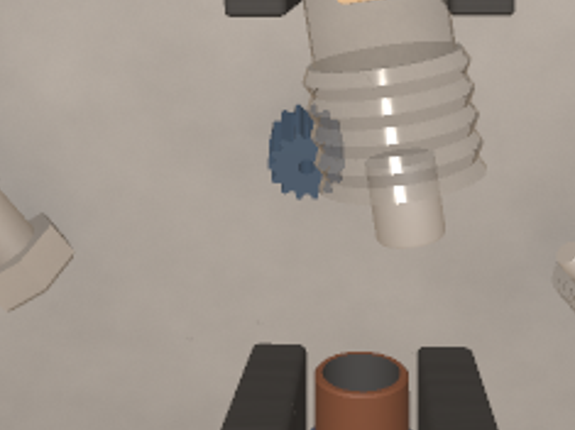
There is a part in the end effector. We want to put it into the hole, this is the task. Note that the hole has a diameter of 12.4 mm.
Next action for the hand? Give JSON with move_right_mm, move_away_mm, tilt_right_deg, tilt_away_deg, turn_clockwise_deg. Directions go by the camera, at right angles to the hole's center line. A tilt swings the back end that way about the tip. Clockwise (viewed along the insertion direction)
{"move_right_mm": -8.0, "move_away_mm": 0.3, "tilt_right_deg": 8, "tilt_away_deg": 0, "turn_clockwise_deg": 0}
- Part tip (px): (411, 236)
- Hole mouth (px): (361, 371)
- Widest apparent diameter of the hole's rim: 78 px
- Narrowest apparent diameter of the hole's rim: 37 px
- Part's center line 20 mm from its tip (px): (392, 110)
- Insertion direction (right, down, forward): [0.01, 1.00, 0.06]
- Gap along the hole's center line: 22 mm
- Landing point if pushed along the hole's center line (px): (412, 374)
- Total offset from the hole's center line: 8 mm
